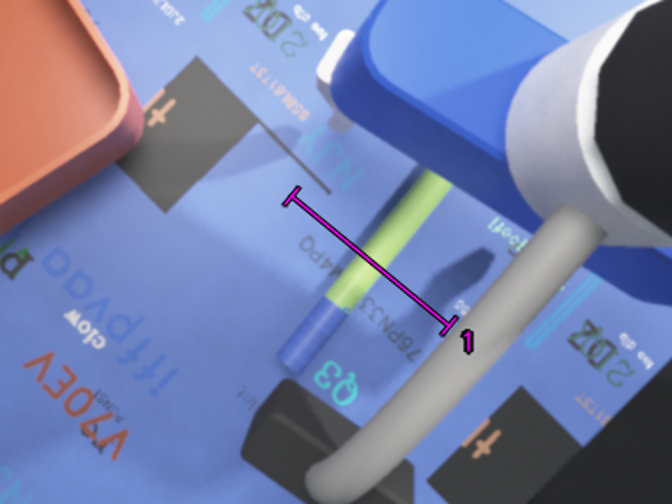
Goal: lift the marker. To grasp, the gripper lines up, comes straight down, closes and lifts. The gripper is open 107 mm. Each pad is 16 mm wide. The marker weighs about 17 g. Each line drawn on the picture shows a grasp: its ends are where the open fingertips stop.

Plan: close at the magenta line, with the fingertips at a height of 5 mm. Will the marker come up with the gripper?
Yes.
